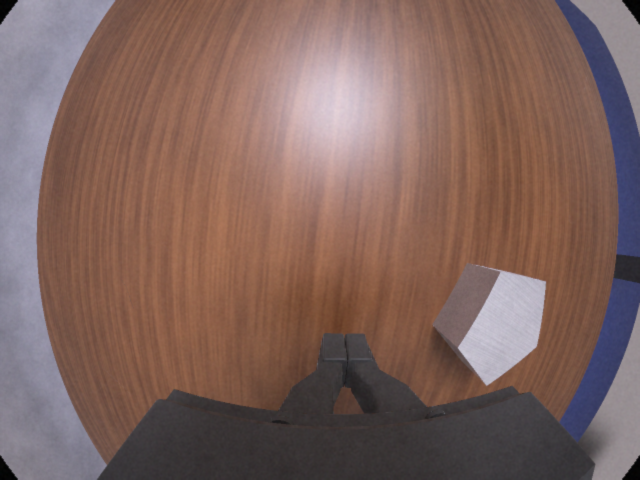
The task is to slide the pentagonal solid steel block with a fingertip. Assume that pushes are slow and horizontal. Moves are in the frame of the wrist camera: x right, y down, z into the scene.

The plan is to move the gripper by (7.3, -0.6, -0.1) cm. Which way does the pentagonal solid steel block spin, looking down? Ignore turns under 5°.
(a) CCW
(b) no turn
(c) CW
b

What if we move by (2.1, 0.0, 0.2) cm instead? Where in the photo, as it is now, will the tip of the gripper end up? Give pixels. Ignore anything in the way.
(391, 342)

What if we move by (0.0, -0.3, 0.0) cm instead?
(343, 341)

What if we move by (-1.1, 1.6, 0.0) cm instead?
(317, 380)

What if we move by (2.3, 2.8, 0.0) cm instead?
(390, 396)

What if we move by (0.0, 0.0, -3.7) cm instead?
(354, 402)

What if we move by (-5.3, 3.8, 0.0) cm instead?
(230, 408)
